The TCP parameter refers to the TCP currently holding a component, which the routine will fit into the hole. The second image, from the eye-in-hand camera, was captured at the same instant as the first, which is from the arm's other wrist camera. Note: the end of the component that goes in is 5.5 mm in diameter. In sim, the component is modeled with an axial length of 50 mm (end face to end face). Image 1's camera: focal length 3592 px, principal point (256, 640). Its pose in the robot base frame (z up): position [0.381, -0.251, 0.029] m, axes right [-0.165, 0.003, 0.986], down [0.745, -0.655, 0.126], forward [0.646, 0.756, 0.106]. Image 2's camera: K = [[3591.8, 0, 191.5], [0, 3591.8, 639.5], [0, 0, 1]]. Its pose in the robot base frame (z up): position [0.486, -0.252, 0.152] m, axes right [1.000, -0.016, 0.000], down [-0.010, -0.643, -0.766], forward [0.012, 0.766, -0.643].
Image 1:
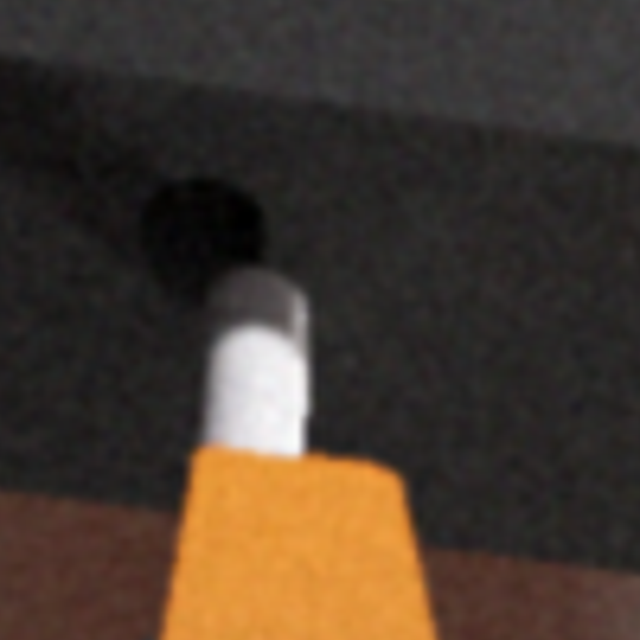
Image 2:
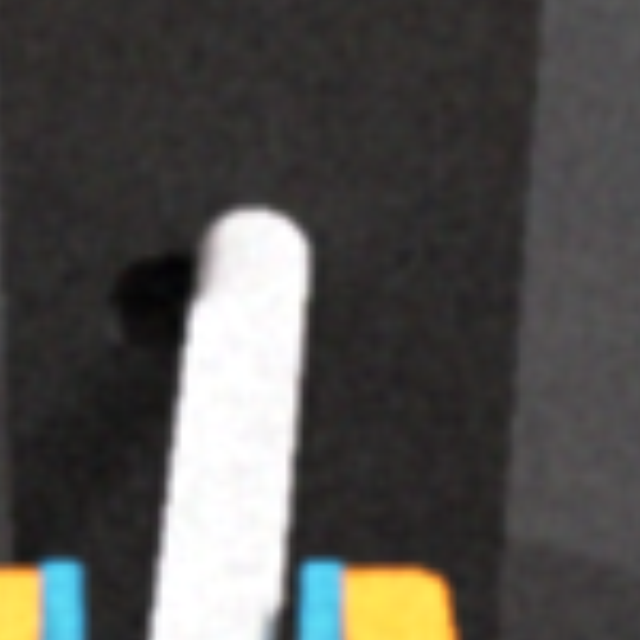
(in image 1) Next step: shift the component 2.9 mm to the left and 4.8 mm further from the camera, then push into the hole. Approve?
Not yet. That move goes the wrong way. Swing the component's tail end 4° further from the camera, pivoting on its tip. Shift the component 2.9 mm to the left and 4.8 mm nearer to the camera. Then slide it straight in.
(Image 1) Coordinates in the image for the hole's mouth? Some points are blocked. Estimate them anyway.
(199, 233)
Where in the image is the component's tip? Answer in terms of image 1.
(254, 314)
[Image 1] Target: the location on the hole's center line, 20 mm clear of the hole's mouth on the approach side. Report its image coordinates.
(194, 465)
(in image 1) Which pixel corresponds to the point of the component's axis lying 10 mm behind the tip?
(248, 413)
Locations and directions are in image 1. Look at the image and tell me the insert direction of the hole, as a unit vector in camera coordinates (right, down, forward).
[0.00, -0.64, 0.77]
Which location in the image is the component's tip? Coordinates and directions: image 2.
(253, 256)
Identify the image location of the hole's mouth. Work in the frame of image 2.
(171, 308)
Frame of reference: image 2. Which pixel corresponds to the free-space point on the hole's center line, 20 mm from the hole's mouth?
(169, 543)
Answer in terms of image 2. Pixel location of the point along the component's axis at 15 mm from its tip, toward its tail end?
(235, 436)
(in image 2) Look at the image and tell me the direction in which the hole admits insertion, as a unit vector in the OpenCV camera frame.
[0.00, -0.64, 0.77]
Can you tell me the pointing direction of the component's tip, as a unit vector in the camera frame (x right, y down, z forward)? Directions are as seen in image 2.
[0.07, -0.67, 0.74]
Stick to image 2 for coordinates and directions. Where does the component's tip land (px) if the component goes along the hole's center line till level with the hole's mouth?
(253, 252)
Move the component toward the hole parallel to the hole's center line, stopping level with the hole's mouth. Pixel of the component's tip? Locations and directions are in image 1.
(254, 310)
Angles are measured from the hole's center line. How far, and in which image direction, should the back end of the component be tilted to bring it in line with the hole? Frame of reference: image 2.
4° to the right
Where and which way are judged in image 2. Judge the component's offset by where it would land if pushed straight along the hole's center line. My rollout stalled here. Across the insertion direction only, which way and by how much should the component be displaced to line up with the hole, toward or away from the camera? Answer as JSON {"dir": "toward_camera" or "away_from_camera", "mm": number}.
{"dir": "away_from_camera", "mm": 3.6}
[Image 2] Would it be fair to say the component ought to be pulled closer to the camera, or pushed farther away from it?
pushed
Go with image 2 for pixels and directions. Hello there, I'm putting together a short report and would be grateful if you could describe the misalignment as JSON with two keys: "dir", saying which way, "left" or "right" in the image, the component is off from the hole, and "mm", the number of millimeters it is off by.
{"dir": "right", "mm": 4.4}
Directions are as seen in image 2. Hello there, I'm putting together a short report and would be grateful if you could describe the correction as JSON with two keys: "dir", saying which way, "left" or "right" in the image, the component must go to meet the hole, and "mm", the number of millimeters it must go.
{"dir": "left", "mm": 4.4}
